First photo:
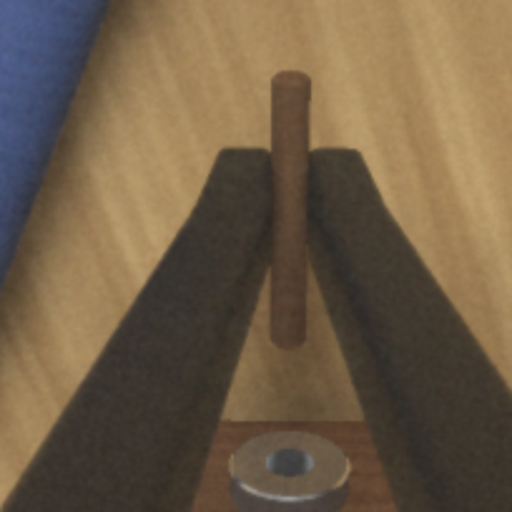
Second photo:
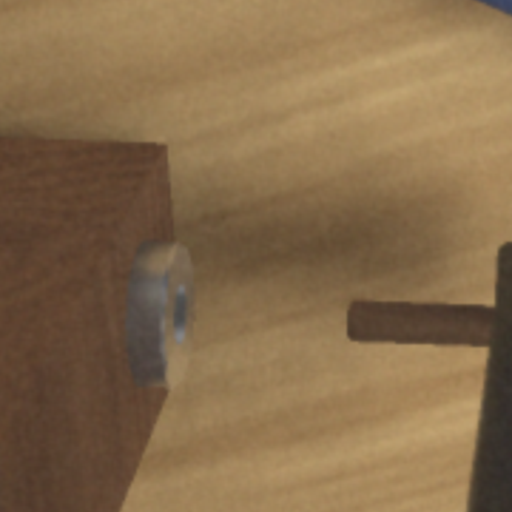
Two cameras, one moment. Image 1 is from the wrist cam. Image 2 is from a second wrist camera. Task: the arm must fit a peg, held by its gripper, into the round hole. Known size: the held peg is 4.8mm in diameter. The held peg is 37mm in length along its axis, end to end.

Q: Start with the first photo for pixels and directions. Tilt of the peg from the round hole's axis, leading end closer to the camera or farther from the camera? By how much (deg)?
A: 0 degrees
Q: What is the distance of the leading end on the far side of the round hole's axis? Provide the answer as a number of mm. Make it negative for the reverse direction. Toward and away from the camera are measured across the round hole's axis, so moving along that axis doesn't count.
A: -1
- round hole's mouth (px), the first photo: [289, 462]
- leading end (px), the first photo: [287, 342]
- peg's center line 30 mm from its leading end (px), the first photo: [290, 126]
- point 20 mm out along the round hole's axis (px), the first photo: [291, 334]
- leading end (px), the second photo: [348, 320]
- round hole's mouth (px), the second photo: [180, 314]
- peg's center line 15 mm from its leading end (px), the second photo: [479, 325]
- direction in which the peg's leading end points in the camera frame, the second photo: [-1.00, -0.04, -0.02]
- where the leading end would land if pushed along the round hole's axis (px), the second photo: [178, 314]
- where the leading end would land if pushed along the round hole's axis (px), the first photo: [286, 465]
